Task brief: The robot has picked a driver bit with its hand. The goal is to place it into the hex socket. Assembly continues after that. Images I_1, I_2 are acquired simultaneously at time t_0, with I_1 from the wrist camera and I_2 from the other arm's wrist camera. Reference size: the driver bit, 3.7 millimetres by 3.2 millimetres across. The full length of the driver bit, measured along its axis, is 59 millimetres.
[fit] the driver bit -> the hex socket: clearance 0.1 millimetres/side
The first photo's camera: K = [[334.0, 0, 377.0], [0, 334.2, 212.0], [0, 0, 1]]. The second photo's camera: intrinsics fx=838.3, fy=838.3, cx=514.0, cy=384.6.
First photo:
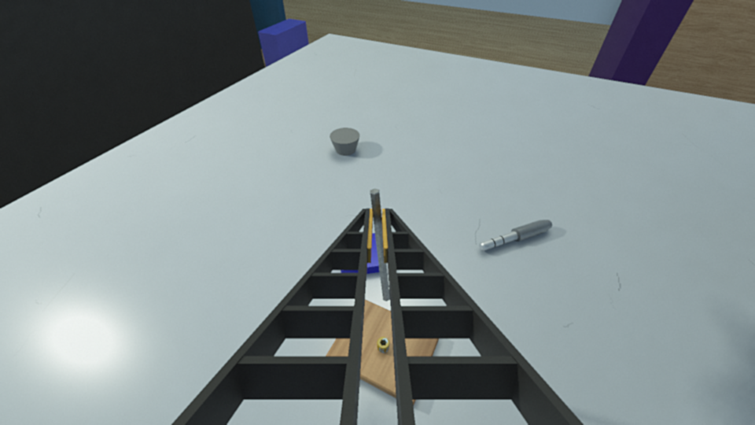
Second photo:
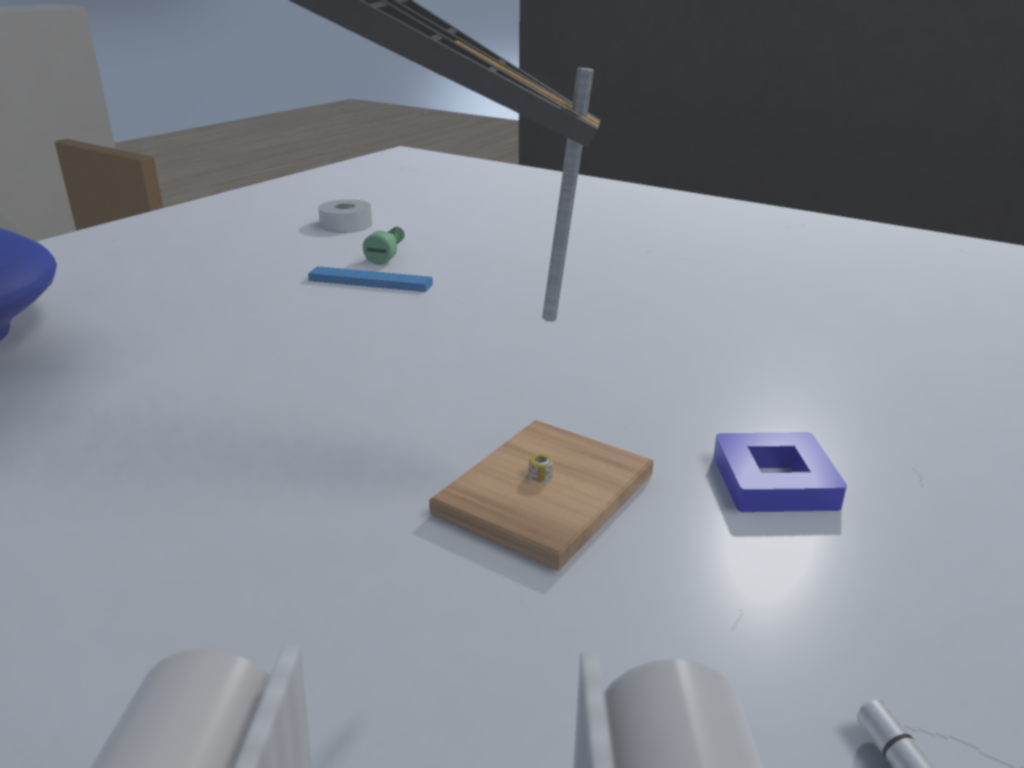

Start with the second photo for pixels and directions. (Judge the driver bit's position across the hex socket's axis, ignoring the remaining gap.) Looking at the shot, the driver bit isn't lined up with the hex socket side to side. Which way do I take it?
Left
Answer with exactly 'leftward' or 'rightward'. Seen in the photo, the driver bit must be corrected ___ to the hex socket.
leftward
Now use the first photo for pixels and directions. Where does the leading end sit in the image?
[386, 298]
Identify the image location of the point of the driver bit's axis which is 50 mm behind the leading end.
[376, 212]
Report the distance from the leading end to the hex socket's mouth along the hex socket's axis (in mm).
42.1 mm
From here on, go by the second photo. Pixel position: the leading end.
[548, 319]
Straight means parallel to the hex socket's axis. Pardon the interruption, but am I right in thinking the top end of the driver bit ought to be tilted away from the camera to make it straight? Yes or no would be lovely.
No
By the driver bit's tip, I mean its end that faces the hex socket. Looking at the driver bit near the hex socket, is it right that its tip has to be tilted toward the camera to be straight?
No
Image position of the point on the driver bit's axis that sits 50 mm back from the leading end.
[579, 112]
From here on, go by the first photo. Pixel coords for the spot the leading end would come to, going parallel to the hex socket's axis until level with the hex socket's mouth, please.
[384, 340]
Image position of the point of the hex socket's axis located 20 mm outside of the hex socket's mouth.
[383, 324]
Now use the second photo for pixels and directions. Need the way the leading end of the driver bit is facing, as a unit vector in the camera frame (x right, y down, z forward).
[-0.12, 0.91, 0.40]
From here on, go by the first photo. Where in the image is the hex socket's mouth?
[383, 342]
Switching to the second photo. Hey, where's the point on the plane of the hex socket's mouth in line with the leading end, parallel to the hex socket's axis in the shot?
[545, 461]
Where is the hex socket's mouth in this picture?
[540, 459]
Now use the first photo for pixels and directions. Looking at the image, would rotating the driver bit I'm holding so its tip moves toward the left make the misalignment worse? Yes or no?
No
